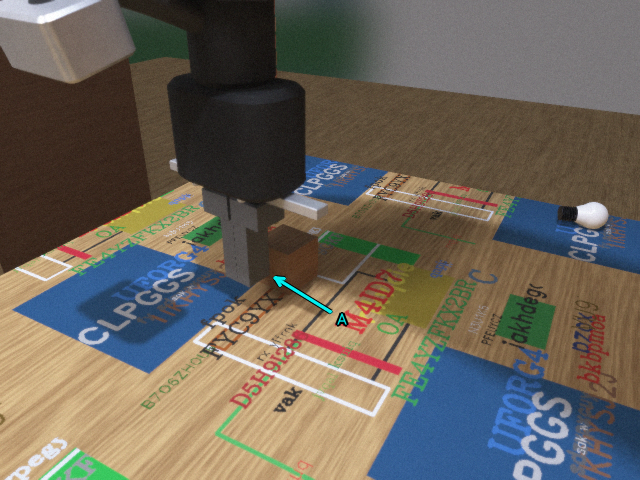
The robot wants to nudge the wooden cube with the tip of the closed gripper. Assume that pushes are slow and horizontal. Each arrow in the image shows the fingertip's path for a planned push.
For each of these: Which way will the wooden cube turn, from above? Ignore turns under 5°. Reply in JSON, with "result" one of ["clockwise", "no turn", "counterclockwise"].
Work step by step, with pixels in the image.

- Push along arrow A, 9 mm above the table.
Center of mass: (286, 258)
Path: (330, 311) to (275, 277)
Looking along the push, its line passes 15 mm left of the center of mass.
Pushing on the left turns it clockwise.
Answer: {"result": "clockwise"}
